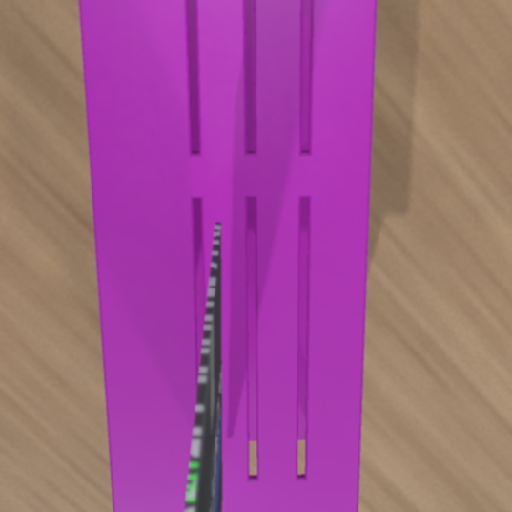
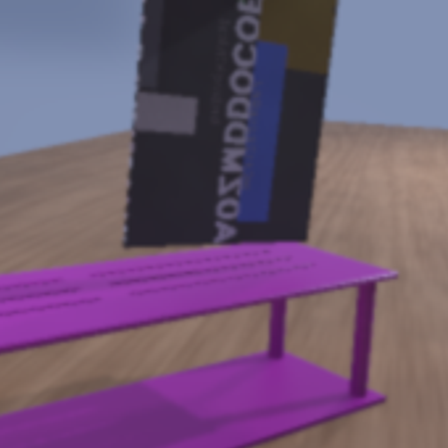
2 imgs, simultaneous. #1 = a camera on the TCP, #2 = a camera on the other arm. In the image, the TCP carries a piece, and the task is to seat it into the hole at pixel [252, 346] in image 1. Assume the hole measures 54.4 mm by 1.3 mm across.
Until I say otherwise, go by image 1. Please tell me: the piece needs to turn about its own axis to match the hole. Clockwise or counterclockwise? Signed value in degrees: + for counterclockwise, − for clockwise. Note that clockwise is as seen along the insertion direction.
1
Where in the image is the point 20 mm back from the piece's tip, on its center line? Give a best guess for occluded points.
[213, 445]
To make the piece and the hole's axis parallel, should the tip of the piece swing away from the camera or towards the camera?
away
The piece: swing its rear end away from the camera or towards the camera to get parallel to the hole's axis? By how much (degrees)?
4° towards
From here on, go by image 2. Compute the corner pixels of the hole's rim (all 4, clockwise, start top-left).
[112, 282], [286, 257], [289, 258], [115, 284]
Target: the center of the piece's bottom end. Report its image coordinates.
[223, 244]
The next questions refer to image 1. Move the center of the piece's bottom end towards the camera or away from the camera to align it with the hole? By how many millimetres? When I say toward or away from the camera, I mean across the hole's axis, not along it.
0 mm
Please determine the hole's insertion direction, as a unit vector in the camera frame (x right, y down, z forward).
[-0.04, -0.37, 0.93]
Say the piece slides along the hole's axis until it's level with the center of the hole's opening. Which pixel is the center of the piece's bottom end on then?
[220, 347]
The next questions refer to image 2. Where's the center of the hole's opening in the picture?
[208, 269]
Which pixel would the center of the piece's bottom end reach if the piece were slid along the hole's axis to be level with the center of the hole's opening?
[221, 274]
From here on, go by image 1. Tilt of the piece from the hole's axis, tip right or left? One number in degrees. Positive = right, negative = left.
1
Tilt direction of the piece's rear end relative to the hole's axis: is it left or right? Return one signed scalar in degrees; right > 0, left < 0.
-1
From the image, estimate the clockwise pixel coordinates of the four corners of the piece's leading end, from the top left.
[215, 229], [221, 229], [222, 492], [217, 492]
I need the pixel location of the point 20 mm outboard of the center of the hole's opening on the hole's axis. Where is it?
[252, 409]
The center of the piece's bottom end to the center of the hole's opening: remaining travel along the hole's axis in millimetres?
7 mm
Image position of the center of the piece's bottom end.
[219, 369]
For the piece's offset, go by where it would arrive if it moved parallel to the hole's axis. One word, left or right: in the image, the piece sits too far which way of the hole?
left
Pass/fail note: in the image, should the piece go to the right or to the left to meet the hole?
To the right
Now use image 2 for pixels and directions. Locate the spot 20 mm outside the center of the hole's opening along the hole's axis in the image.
[211, 189]
